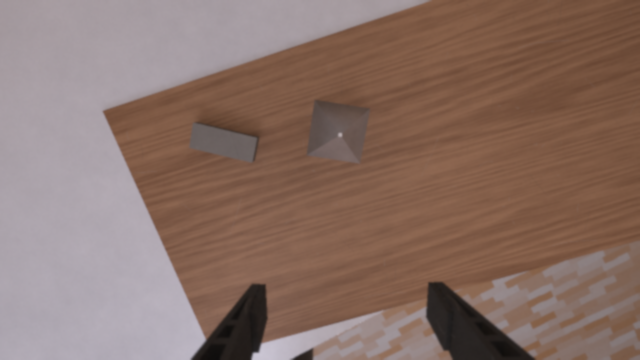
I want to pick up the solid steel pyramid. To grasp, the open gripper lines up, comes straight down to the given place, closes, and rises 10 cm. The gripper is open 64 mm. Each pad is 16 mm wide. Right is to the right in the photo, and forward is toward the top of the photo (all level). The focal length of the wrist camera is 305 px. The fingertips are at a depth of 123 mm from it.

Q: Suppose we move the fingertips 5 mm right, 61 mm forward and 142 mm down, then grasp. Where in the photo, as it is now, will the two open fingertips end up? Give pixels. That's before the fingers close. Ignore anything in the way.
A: (300, 129) and (378, 128)

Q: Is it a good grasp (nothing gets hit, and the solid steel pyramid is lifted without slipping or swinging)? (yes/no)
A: no
